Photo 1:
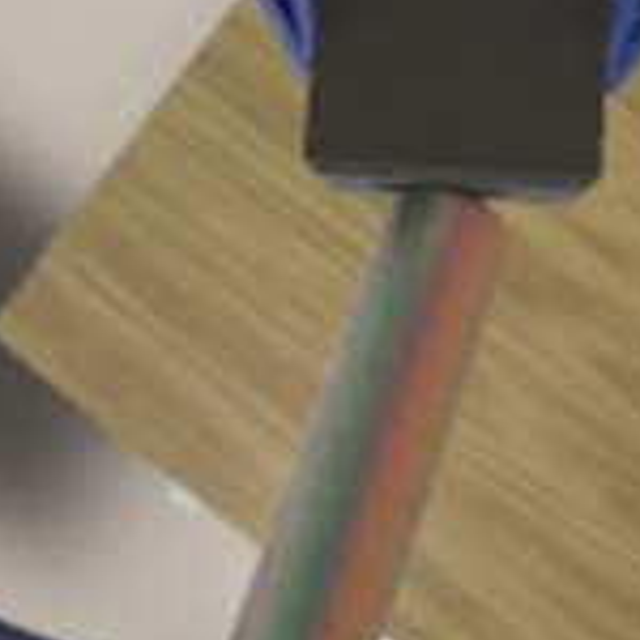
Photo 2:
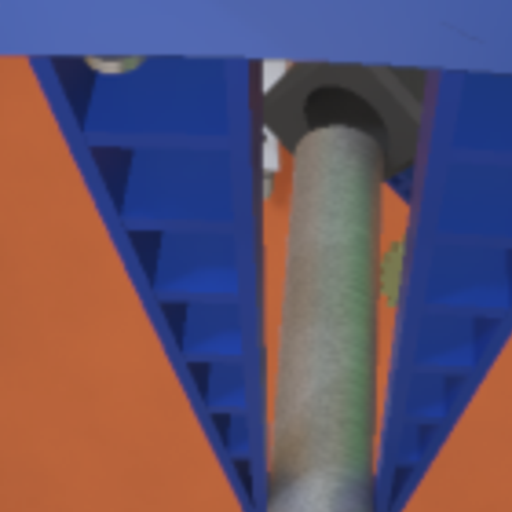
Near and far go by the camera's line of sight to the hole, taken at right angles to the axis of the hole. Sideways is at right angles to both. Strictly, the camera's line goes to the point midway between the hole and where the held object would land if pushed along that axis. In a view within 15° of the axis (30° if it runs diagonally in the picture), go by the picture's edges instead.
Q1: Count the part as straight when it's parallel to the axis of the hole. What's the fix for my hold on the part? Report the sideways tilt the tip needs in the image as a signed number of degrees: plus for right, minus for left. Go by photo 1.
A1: -14°
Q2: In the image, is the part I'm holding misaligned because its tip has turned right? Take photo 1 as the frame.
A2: Yes
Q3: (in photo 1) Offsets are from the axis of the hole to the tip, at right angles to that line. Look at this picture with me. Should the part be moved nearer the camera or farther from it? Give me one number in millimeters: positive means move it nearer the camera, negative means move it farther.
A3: -2.2 mm
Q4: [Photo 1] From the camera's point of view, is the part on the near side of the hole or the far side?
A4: The near side.
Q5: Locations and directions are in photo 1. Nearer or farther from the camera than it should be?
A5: nearer
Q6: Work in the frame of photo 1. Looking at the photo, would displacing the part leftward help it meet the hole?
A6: Yes
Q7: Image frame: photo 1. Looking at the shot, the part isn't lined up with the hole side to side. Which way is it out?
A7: Right
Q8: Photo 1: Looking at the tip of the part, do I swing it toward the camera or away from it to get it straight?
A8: Toward
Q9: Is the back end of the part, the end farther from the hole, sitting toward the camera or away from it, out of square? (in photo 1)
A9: Toward the camera
